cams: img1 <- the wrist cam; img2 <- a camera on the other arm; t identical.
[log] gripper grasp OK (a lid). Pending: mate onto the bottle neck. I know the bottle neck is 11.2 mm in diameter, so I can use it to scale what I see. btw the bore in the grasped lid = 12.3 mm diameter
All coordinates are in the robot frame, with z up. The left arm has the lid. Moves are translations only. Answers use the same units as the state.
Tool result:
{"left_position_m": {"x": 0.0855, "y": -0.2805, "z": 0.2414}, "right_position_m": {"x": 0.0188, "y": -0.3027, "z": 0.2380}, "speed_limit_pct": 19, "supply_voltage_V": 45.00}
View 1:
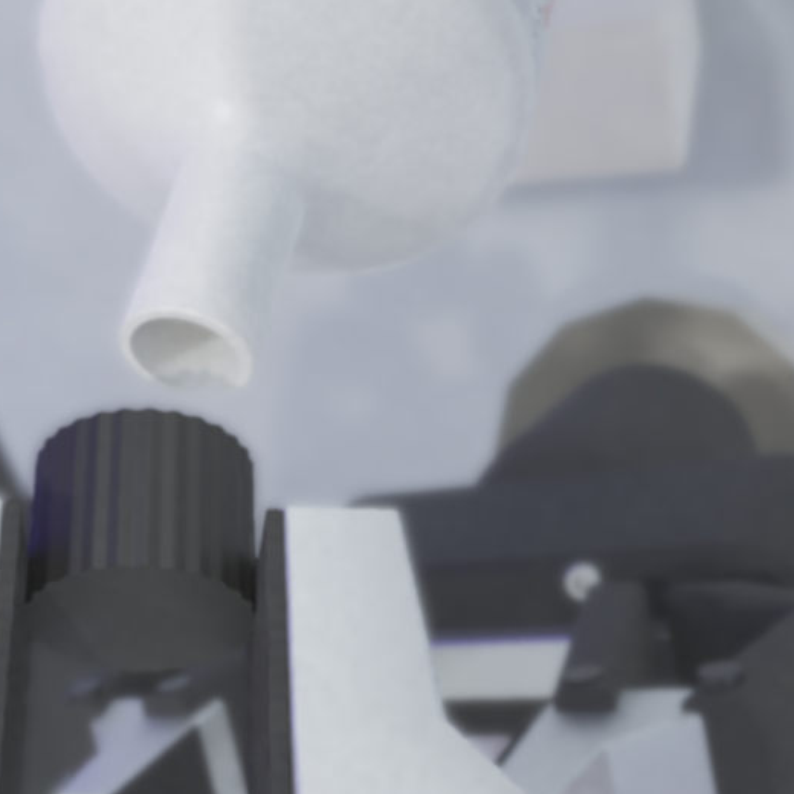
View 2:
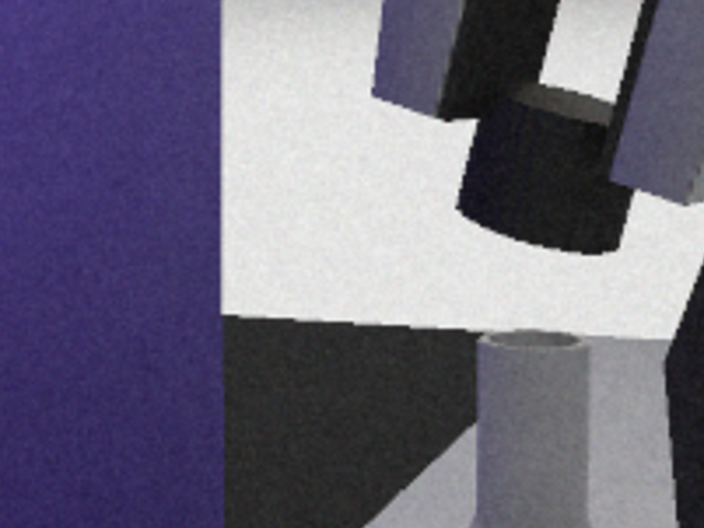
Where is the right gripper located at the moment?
{"x": 0.0188, "y": -0.3027, "z": 0.2380}
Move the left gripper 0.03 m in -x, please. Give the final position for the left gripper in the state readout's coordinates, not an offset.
{"x": 0.0555, "y": -0.2805, "z": 0.2414}
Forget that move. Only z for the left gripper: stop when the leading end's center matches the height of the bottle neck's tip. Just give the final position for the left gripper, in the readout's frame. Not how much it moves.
{"x": 0.0855, "y": -0.2805, "z": 0.2300}
